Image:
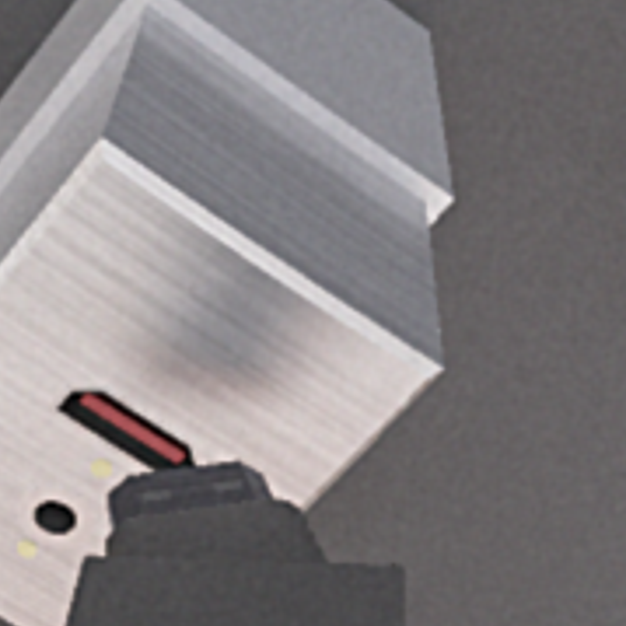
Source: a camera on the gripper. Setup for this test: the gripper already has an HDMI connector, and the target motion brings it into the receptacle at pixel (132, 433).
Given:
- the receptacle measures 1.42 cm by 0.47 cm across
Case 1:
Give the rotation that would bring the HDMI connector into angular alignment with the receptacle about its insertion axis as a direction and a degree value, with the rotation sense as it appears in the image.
clockwise 38 deg
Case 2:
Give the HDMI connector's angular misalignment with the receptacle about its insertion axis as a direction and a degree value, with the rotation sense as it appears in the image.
anticlockwise 38 deg
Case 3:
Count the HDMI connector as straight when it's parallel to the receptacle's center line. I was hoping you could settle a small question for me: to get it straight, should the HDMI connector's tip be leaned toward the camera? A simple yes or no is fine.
Yes
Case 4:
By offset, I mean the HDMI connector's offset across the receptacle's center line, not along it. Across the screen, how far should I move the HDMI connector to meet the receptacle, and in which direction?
5 mm to the left
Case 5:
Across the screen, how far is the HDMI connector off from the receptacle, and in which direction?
5 mm to the right
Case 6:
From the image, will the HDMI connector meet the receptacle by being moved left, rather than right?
Yes
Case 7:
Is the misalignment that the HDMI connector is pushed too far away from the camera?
No
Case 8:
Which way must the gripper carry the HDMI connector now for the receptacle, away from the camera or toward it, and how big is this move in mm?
Away from the camera, 2 mm.
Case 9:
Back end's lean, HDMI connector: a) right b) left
a
